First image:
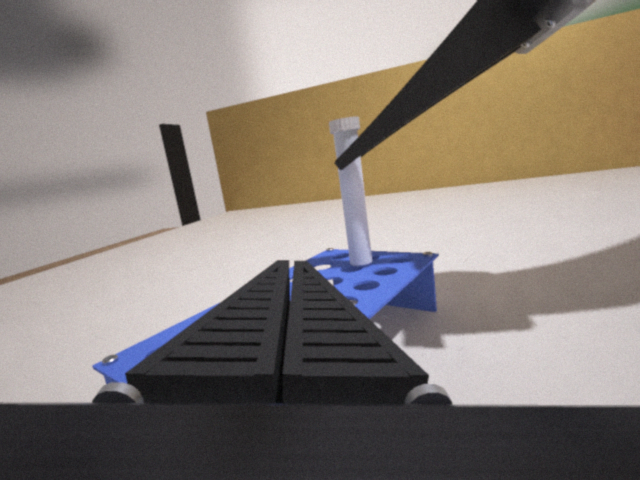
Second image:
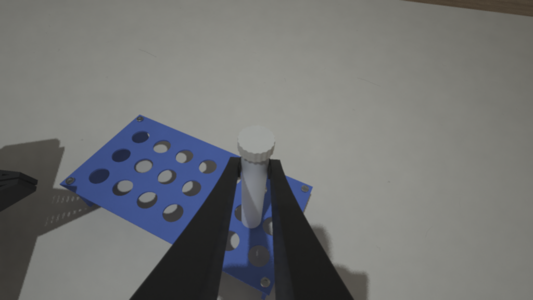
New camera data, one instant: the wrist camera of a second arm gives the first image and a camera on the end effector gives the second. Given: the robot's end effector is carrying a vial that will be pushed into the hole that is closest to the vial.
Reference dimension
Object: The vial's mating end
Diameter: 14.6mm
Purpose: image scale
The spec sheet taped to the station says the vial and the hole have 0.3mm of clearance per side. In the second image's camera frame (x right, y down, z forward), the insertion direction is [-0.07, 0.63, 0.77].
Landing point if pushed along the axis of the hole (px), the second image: (251,220)
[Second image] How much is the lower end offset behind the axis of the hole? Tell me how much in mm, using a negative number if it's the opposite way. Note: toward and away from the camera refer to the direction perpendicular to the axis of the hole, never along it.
-6
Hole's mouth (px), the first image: (351,268)
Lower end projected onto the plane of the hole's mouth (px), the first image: (361,265)
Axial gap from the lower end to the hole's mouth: 1 mm
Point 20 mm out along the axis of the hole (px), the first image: (347,238)
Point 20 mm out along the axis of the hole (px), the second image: (244,199)
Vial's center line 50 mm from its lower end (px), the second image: (253,183)
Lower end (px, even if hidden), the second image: (251,219)
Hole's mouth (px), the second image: (244,212)
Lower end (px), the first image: (361,263)
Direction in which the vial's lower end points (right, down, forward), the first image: [0.15, 0.97, 0.21]
